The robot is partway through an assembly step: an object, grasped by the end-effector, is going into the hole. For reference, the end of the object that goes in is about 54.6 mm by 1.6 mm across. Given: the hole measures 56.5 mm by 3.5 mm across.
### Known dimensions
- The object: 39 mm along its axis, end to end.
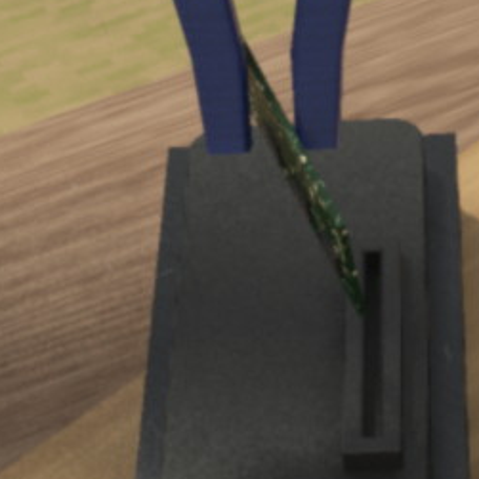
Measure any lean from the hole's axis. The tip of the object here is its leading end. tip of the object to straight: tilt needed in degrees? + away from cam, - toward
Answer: -20.5°
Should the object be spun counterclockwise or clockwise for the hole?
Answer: Clockwise
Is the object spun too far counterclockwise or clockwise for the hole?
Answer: Counterclockwise
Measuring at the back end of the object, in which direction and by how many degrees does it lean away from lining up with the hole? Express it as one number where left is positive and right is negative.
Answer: +3.6°
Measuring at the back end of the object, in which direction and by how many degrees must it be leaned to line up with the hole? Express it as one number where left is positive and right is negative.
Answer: -3.6°
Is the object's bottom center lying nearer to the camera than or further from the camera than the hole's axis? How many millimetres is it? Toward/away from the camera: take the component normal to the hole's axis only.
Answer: Further, 3.6 mm
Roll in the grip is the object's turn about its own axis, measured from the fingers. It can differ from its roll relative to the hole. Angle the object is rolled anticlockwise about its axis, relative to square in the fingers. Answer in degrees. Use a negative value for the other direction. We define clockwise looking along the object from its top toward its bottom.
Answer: 24.2
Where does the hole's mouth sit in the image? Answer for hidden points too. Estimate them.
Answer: (371, 338)
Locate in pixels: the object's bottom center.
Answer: (306, 208)
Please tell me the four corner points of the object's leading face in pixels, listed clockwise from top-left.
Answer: (250, 111), (257, 108), (364, 310), (357, 313)
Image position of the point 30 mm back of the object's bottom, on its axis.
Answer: (287, 138)
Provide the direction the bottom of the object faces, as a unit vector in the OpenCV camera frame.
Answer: [0.09, 0.46, 0.89]
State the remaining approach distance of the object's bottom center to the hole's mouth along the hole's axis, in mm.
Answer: 35.6 mm
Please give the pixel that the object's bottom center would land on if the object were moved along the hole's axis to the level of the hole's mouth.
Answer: (321, 331)
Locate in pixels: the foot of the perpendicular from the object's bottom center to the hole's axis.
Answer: (359, 214)
